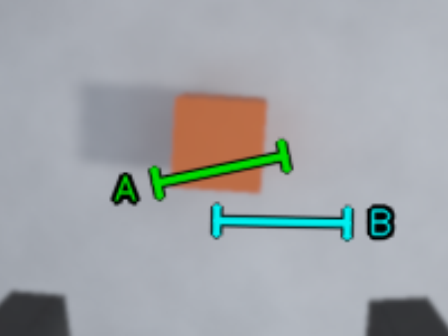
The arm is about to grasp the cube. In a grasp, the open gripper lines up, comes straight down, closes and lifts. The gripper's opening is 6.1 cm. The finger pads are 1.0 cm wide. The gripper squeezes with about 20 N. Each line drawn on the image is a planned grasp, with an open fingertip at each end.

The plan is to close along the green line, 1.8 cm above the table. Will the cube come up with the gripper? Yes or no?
Yes
